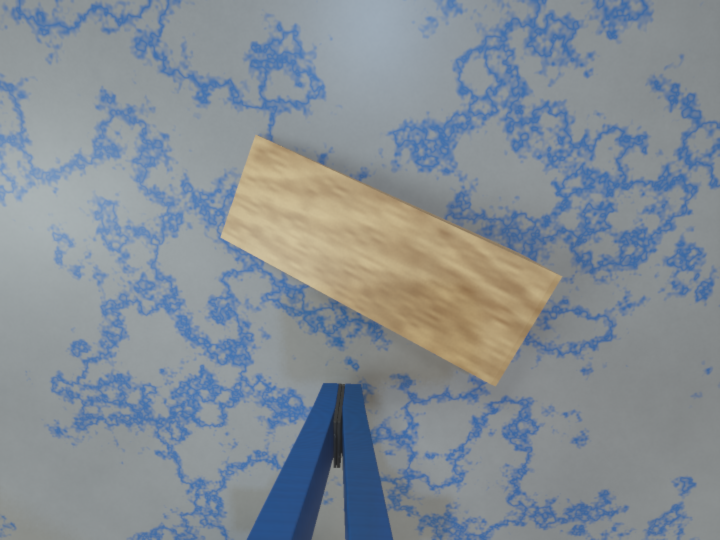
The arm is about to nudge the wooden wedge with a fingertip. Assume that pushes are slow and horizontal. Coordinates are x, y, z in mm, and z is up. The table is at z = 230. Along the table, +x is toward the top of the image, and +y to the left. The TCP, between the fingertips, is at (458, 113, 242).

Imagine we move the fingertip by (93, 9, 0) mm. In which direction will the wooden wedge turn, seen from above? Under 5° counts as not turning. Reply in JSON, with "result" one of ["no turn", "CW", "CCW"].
{"result": "CW"}

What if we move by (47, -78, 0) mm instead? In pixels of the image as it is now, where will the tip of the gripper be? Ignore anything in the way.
(538, 303)

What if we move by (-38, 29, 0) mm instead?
(279, 474)

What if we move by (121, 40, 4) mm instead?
(219, 101)

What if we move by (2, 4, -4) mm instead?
(334, 395)
